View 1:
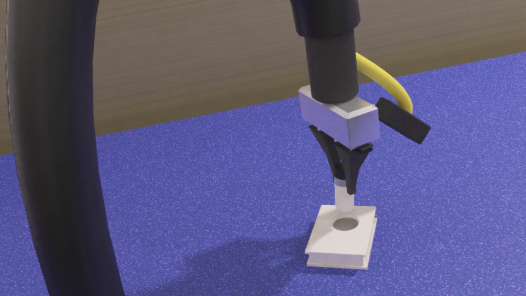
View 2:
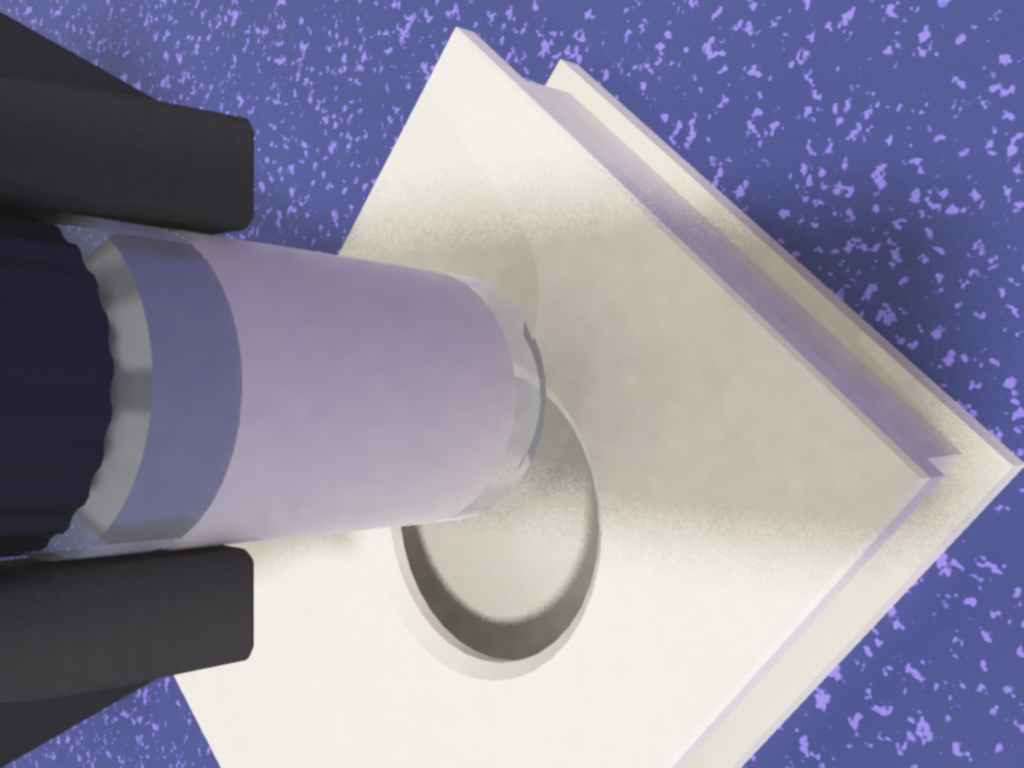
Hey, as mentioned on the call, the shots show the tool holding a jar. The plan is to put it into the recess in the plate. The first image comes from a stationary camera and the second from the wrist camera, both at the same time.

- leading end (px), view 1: (344, 209)
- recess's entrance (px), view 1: (345, 222)
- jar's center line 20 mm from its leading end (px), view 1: (344, 193)
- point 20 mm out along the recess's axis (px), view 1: (343, 207)
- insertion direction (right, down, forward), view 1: [0.15, 0.88, 0.45]
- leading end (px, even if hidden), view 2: (461, 397)
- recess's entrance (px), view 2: (474, 516)
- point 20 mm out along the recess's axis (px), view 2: (303, 536)
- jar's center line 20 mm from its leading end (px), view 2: (284, 392)
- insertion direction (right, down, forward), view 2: [0.68, 0.00, 0.73]
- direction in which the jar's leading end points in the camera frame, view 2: [0.60, 0.03, 0.80]
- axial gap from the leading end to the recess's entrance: 0.87 cm
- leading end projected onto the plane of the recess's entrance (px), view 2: (529, 397)
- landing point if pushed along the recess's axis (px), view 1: (345, 215)
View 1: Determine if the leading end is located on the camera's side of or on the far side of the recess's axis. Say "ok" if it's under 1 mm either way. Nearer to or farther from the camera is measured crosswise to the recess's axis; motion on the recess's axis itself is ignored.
far side
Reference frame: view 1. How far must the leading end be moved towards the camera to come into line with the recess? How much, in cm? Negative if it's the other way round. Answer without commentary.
+1.34
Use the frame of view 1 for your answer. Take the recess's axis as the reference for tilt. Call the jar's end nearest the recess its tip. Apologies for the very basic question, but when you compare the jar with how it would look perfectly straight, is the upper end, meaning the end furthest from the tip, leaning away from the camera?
Yes
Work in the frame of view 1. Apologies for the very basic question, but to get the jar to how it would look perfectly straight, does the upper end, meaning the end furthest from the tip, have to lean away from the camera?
No
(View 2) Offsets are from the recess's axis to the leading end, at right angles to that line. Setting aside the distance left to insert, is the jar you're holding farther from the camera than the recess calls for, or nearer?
Nearer
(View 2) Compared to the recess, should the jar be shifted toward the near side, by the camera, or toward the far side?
Toward the far side, 8.1 mm.
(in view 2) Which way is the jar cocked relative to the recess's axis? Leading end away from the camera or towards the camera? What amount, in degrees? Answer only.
6 degrees away
